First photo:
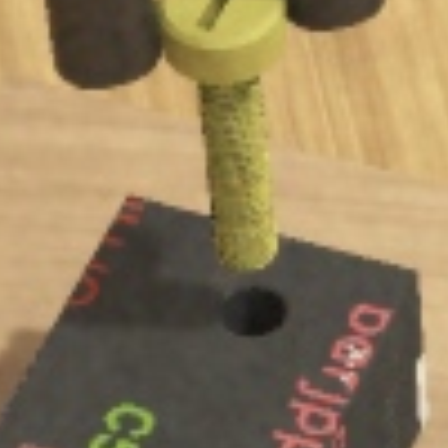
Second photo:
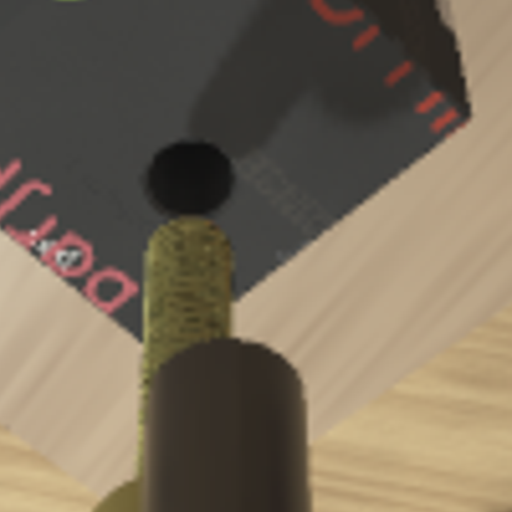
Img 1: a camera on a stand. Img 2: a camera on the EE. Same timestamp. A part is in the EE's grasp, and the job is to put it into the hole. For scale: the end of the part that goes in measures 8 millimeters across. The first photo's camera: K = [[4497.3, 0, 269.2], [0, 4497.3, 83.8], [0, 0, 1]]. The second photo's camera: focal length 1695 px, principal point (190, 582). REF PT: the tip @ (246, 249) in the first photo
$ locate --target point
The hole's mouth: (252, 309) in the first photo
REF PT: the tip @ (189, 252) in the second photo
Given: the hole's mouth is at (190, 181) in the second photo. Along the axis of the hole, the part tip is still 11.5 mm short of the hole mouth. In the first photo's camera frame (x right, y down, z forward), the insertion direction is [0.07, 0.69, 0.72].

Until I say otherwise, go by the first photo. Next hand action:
It's lined up and straight, so guide it straight in.
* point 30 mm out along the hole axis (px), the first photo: (236, 149)
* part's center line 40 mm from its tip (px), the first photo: (222, 27)
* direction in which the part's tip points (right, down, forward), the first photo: [0.07, 0.69, 0.72]
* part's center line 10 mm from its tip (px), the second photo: (188, 318)
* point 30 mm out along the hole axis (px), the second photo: (187, 381)
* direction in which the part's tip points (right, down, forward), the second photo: [0.01, -0.72, 0.70]
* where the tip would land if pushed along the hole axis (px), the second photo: (190, 181)
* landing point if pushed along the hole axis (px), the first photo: (252, 309)
